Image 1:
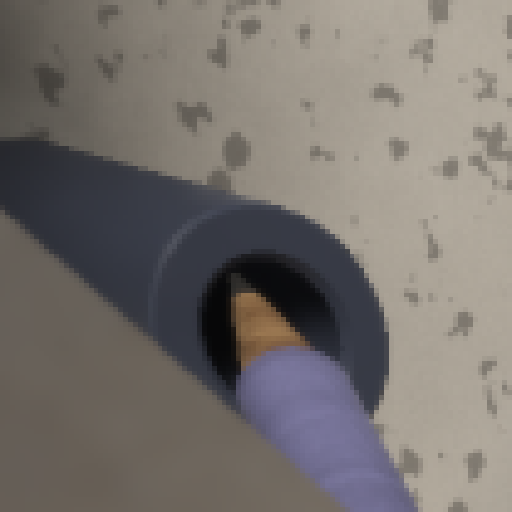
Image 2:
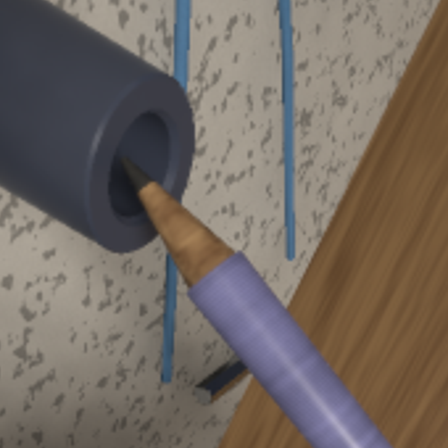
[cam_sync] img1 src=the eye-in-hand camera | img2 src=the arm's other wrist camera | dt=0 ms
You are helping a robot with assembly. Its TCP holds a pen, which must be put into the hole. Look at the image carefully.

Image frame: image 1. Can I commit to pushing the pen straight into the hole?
Not yet. Swing the pen's rear end 30° toward the top of the picture and 5° further from the camera, pivoting on its leading end. Shift the pen 4.0 mm toward the bottom of the picture and 4.8 mm further from the camera. Then guide it straight in.
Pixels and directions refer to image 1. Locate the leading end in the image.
(235, 277)
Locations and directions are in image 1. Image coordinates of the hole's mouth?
(279, 339)
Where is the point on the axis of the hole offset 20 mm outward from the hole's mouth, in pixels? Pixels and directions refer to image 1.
(407, 384)
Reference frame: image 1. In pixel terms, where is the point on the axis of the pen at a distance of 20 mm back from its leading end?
(314, 430)
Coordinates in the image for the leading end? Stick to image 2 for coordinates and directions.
(122, 158)
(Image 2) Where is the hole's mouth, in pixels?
(145, 170)
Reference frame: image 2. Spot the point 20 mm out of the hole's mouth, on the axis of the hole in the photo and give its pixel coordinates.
(283, 252)
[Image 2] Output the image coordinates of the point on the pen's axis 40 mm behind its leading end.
(335, 425)
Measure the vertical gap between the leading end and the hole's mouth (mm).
0.4 mm
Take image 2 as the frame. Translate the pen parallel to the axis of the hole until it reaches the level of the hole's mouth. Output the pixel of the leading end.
(119, 156)
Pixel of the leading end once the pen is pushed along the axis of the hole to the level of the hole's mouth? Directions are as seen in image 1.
(232, 277)
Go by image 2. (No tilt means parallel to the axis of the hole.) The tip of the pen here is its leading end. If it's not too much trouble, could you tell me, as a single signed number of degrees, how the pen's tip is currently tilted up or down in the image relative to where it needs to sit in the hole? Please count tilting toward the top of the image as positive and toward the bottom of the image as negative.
+25°
